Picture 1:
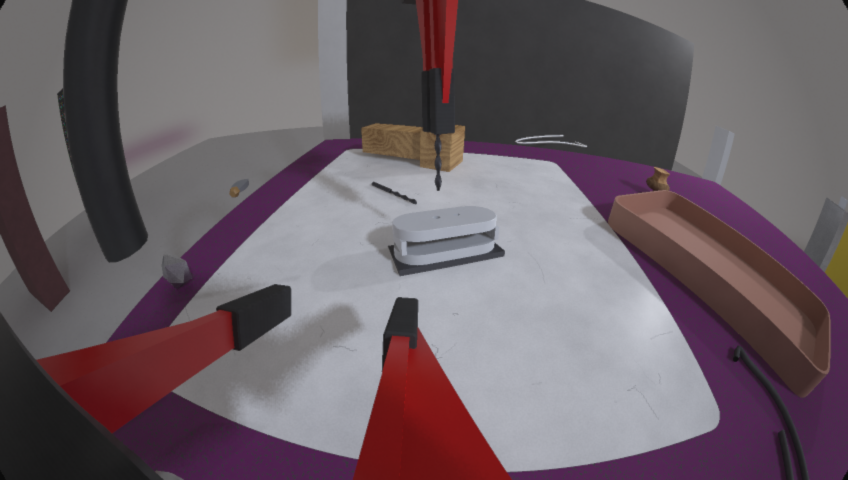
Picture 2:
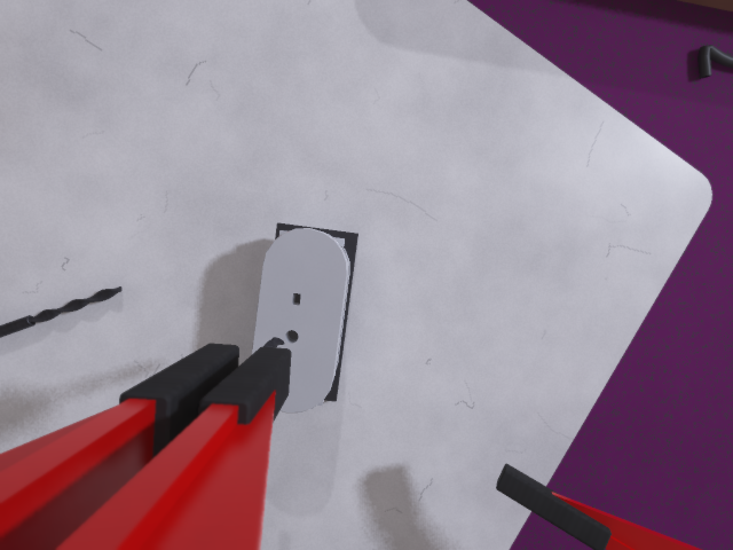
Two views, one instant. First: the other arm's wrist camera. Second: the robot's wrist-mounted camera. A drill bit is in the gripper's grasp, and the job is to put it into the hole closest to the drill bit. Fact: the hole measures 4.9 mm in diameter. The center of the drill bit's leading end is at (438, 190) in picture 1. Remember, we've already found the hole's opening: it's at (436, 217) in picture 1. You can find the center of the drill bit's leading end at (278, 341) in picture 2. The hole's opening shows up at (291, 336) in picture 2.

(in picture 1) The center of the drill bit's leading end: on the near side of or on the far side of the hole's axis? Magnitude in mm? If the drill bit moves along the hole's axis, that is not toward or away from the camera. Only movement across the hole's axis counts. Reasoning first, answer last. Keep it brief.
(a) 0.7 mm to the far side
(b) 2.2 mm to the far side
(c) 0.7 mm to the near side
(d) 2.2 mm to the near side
Picture 1: leading end at (438, 190), hole at (436, 217)
Picture 2: leading end at (278, 341), hole at (291, 336)
Let g be the gap along the axis, d the offset away from picture 1's camera, and s the offset to the right in picture 1
s ≈ 1.2 mm
In picture 1 it looks 17.2 mm out along the axis: 0.93 g + 0.36 d = 17.2
In picture 2 it looks -2.4 mm across the axis (right is positive): -0.97 d - 0.25 s = -2.4
Solving: g = 17.7 mm, d = 2.2 mm
Answer: b
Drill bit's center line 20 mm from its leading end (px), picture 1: (438, 158)
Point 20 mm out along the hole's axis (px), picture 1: (436, 187)
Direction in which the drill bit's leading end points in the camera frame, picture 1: [0.02, 0.90, 0.43]
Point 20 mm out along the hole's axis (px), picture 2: (280, 348)
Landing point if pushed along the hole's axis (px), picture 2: (288, 331)
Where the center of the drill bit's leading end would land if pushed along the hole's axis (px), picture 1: (438, 216)
